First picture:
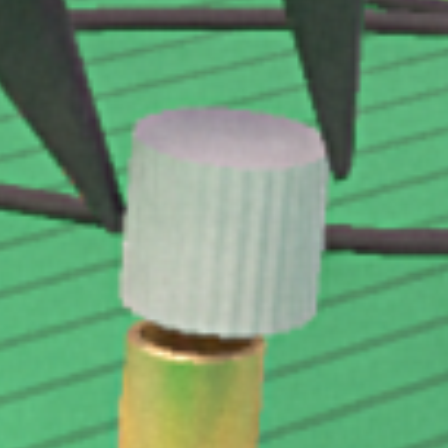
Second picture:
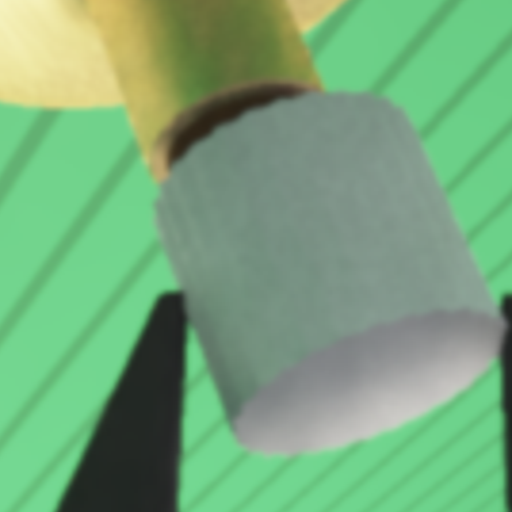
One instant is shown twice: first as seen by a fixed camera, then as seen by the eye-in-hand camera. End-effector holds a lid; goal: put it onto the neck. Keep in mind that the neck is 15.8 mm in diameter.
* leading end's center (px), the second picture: (284, 177)
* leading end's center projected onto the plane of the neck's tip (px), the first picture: (215, 337)
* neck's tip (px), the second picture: (242, 144)
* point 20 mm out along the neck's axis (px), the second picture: (325, 355)
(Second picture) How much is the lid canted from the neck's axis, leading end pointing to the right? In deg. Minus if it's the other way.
-0.6
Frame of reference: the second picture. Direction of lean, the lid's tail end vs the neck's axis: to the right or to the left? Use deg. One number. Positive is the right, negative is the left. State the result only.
0.6
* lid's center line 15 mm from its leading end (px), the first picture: (229, 175)
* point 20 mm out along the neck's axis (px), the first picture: (208, 165)
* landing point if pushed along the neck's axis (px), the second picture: (267, 135)
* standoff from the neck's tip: 4.2 mm
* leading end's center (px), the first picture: (217, 301)
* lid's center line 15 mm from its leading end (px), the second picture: (351, 337)
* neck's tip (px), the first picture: (196, 335)
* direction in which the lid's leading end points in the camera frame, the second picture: [-0.35, -0.86, 0.36]
